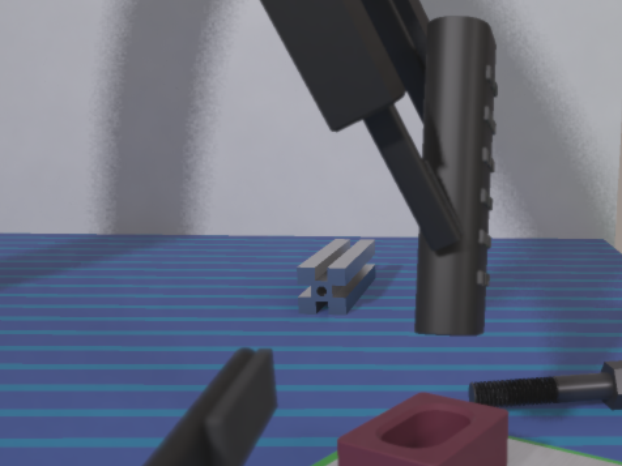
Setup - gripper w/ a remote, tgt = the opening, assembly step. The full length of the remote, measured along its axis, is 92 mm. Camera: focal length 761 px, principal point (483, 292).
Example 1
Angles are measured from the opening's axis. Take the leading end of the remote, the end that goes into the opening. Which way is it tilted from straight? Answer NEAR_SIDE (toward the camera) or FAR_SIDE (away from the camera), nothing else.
NEAR_SIDE

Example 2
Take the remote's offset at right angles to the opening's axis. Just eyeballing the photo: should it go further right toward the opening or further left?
It should go further left.

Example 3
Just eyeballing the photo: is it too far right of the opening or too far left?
It's too far right.

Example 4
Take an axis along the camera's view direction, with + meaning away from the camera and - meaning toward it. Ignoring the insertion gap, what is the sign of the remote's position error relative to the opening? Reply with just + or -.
+

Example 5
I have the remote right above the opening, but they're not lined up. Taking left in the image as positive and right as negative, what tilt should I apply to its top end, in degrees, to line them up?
2°

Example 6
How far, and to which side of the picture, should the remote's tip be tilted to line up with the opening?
2° to the right
